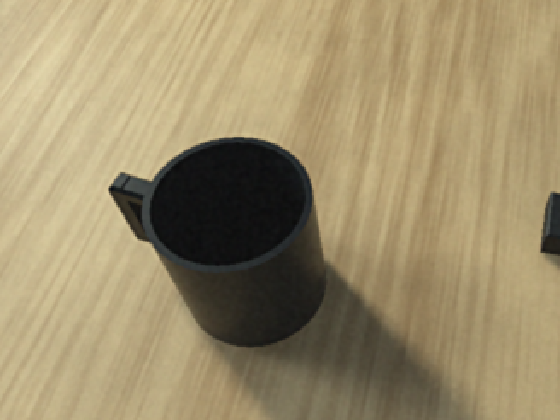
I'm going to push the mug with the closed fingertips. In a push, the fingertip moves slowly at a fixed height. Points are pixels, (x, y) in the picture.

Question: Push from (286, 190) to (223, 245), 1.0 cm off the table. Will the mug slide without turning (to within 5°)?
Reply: No.
